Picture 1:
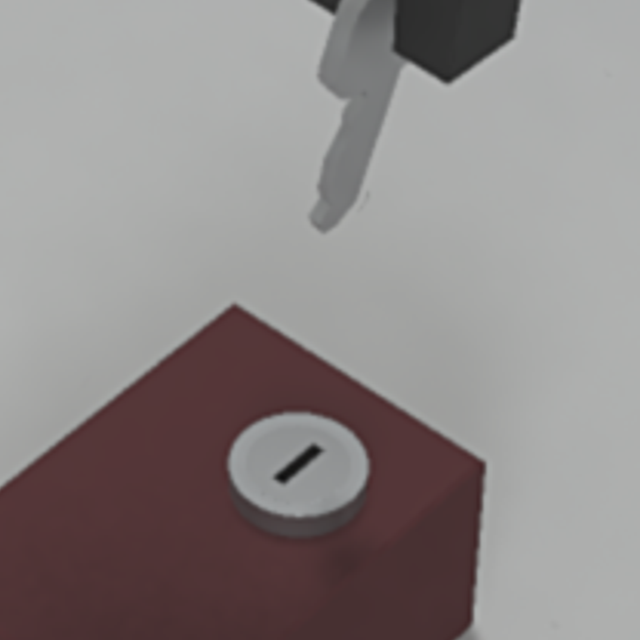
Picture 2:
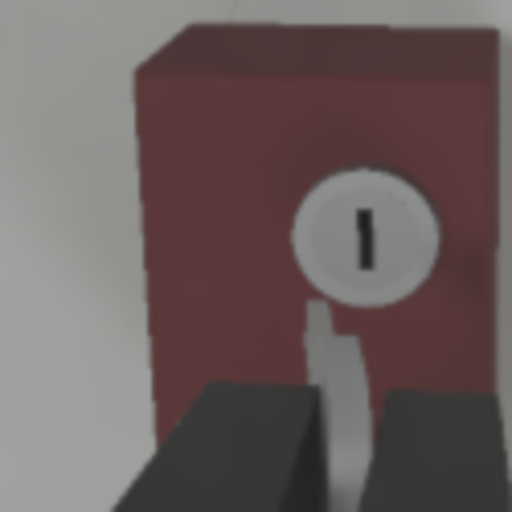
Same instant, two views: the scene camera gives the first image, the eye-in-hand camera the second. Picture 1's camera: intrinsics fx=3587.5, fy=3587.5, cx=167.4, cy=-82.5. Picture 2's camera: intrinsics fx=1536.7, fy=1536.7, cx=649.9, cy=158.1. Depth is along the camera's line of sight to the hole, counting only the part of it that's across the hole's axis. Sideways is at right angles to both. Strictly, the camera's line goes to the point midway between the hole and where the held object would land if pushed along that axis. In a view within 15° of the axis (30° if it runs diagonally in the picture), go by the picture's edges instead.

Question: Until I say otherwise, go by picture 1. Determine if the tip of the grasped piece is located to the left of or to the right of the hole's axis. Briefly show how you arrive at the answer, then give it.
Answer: Tip at [324, 225], hole at [298, 464]
Gap along the axis ≈ 42.1 mm
Pushed straight in, it lands at [315, 447]
Its miss has a component of 16.6 px to the right
Scale that way ≈ 7.25 px/mm
Offset = 16.6 / 7.25 = 2.3 mm
=> Right
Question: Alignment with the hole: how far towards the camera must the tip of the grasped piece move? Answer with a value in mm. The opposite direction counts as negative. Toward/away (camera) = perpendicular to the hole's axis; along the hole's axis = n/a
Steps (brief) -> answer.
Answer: Picture 1: tip at [324, 225], hole at [298, 464]
Picture 2: tip at [315, 331], hole at [365, 239]
Let g be the gap along the axis, d the offset away from picture 1's camera, and s the offset to the right in picture 1
s ≈ 2.3 mm
In picture 1 it looks 31.0 mm out along the axis: 0.68 g + 0.73 d = 31.0
In picture 2 it looks -1.6 mm across the axis (right is positive): -0.86 d + 0.52 s = -1.6
Solving: g = 42.1 mm, d = 3.3 mm
=> +3.3
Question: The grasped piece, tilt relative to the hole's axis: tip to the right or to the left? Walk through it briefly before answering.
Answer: Tip at [324, 225]
30 mm back along its center line: [376, 68]
If it were straight, that would be at [331, 51]
The difference has a component of 45.8 px to the right
At about 7.97 px/mm, that's 45.8 / 7.97 = 5.7 mm
Its rear end leans asin(5.7 / 30) = 11° that way, so its tip points to the left
=> Left
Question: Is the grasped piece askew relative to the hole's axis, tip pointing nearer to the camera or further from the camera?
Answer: Further
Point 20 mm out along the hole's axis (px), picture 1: [302, 361]
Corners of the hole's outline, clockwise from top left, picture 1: [271, 477], [313, 443], [325, 450], [283, 485]
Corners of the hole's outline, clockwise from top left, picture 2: [356, 208], [373, 208], [374, 270], [358, 270]
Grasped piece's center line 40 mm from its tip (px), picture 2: [339, 484]
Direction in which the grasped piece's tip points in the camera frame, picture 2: [-0.25, -0.21, 0.94]
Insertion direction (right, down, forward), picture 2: [-0.06, -0.27, 0.96]
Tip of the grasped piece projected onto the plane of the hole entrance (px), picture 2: [363, 210]
